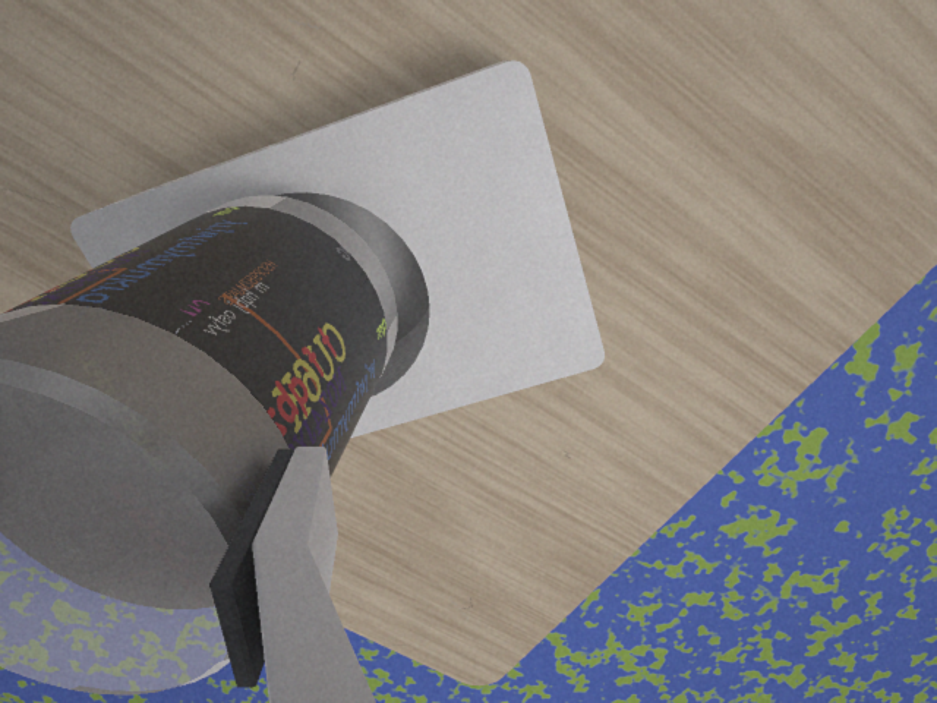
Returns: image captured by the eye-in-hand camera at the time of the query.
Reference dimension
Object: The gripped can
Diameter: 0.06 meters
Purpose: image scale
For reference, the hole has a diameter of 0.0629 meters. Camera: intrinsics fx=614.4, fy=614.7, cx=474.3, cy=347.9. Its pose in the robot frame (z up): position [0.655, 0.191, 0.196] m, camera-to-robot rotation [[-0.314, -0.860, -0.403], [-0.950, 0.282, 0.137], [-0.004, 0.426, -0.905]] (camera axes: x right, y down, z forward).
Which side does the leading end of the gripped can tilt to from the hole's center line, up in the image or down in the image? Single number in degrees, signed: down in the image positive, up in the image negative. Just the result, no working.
-1.1
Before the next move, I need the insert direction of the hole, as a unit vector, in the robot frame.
[0.00, 0.00, -1.00]
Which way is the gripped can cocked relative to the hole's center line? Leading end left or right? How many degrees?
right, 5.7 deg
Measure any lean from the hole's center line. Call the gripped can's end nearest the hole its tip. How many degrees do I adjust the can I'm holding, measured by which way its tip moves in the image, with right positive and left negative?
-5.7°
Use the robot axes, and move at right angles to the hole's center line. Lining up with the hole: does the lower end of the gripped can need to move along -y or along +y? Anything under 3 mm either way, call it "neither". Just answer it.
-y
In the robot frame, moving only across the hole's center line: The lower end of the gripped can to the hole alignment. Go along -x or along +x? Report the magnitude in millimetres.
-x, 4 mm
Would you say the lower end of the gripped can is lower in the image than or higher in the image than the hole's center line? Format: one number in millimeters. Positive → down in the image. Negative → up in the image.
-3
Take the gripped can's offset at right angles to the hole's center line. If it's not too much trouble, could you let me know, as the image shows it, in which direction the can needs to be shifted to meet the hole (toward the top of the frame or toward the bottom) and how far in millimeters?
Toward the bottom of the frame, 3 mm
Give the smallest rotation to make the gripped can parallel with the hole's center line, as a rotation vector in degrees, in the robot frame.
[6, -1, 0]
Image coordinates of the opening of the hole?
(316, 307)
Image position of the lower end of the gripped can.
(287, 307)
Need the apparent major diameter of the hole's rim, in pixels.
234 px
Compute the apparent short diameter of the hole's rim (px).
205 px
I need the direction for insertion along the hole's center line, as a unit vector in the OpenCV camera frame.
[0.00, -0.43, 0.90]
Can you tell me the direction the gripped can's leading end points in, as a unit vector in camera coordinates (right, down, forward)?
[0.10, -0.44, 0.89]
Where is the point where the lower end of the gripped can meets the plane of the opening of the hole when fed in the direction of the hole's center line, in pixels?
(294, 298)
